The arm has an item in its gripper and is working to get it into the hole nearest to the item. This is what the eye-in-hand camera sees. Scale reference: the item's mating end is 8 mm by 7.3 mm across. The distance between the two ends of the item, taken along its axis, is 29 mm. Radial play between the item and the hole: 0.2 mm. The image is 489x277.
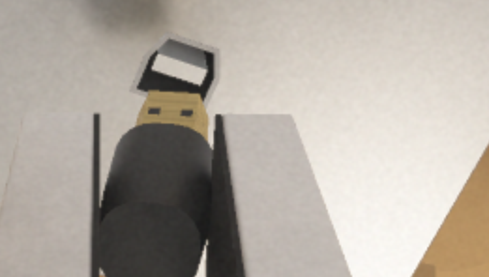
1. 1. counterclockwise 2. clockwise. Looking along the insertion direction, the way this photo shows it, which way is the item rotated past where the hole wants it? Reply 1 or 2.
1

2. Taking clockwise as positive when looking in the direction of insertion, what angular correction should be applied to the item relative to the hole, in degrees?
20°

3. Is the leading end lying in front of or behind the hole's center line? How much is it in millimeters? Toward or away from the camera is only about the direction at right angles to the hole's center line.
1 mm behind

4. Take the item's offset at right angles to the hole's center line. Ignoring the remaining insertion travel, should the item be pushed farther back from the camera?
No.

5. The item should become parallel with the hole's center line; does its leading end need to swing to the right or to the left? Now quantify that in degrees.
7° left

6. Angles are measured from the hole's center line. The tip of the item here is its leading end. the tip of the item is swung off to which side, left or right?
right

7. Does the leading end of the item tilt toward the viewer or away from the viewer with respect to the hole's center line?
away

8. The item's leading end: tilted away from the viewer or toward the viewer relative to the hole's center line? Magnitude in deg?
5° away
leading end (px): (173, 120)
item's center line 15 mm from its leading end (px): (161, 180)
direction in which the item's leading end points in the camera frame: [0.15, -0.41, 0.90]

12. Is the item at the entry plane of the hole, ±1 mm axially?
no
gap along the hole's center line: 10 mm
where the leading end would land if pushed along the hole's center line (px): (169, 81)
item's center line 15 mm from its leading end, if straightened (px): (181, 189)
